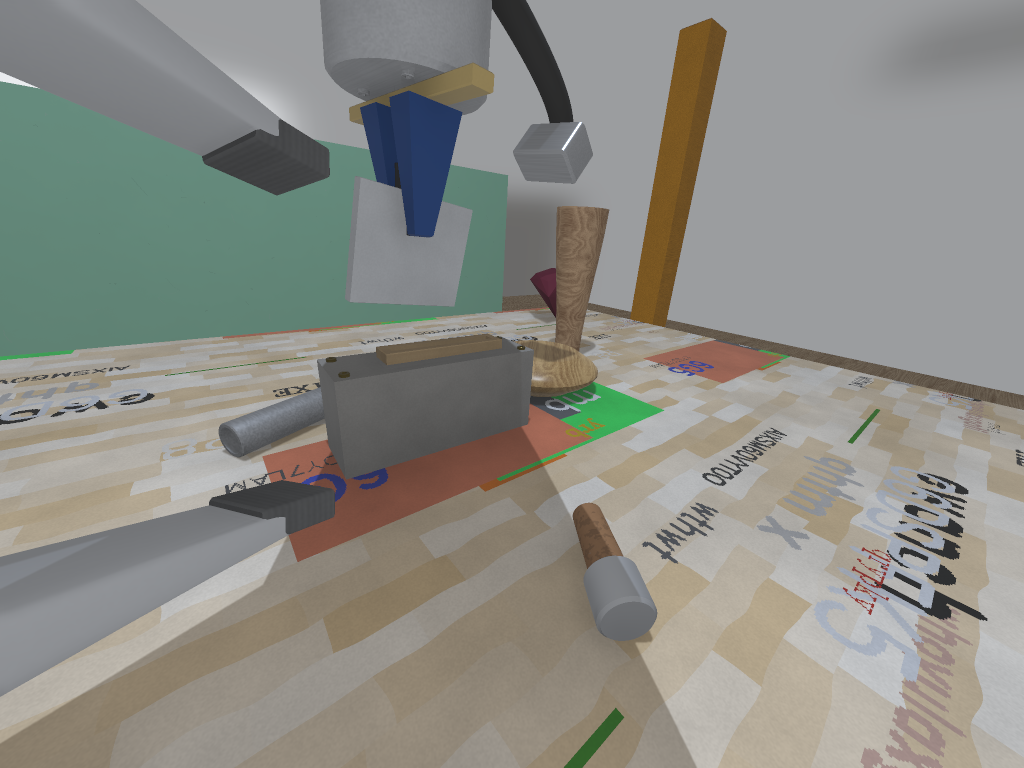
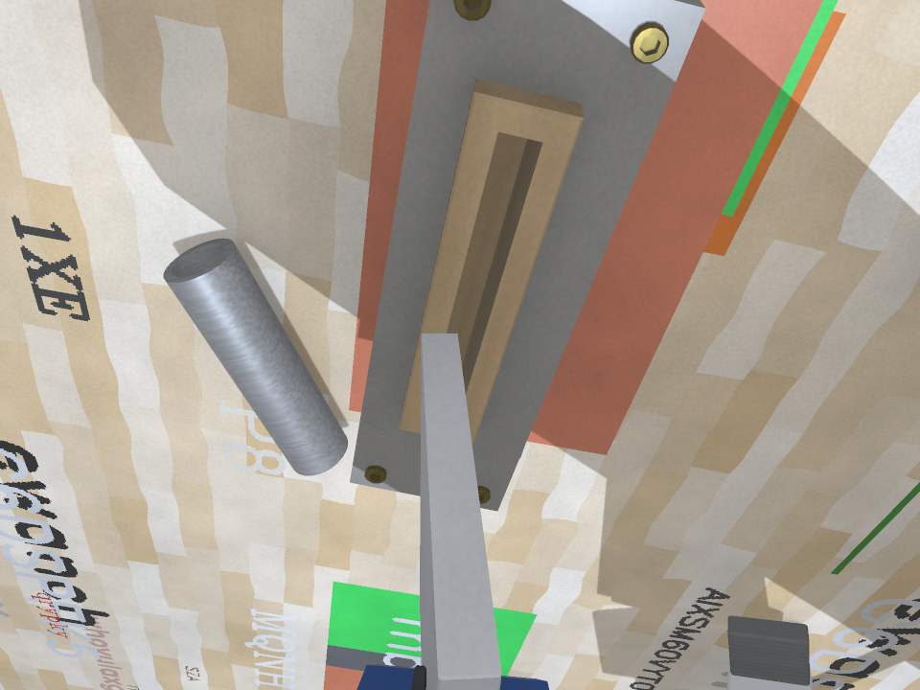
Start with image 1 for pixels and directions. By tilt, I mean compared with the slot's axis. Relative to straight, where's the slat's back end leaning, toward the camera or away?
It's leaning toward the camera.

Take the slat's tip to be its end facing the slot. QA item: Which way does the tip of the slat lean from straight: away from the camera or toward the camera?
The tip leans 3° away from the camera.

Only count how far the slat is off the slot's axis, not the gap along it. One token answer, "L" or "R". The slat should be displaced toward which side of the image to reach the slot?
R

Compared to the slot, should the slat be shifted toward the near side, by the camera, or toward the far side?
Toward the far side, 8.1 mm.

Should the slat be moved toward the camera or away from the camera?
away from the camera

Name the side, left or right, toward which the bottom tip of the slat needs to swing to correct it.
right

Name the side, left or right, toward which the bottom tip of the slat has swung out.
left
